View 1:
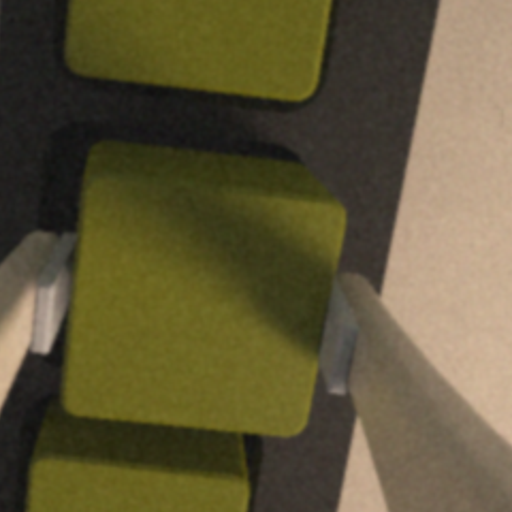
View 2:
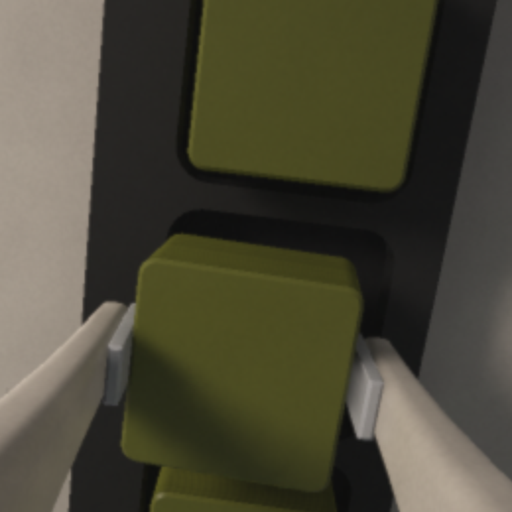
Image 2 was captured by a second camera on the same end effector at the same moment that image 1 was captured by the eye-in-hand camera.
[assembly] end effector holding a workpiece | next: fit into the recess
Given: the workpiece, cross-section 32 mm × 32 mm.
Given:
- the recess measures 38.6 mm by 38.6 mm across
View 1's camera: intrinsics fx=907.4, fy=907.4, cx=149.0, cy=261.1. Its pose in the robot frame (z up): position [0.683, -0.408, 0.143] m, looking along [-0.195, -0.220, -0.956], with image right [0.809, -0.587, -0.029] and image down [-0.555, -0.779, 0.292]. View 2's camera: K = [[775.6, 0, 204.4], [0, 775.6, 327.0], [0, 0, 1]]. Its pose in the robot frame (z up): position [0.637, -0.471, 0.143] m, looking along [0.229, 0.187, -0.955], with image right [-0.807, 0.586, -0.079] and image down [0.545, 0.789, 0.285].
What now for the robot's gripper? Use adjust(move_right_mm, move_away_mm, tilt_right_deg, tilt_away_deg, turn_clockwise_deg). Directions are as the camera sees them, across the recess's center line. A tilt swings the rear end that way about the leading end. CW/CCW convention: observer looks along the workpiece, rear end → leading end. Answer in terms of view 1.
adjust(-3.4, 0.8, -3, 0, -1)
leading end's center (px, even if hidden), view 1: [187, 257]
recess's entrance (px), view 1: [164, 260]
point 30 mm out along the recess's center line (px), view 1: [161, 335]
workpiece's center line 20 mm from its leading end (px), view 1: [198, 304]
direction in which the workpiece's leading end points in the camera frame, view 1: [-0.03, -0.30, 0.95]
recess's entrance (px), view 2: [268, 329]
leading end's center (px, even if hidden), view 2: [248, 335]
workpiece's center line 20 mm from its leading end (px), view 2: [237, 374]
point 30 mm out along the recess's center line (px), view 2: [268, 392]
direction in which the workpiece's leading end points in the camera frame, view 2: [0.13, -0.28, 0.95]
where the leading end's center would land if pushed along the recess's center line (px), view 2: [248, 333]
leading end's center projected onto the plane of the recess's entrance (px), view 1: [187, 255]
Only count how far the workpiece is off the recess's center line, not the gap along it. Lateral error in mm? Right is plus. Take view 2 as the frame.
-3 mm
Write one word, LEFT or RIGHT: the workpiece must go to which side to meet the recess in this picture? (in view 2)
RIGHT
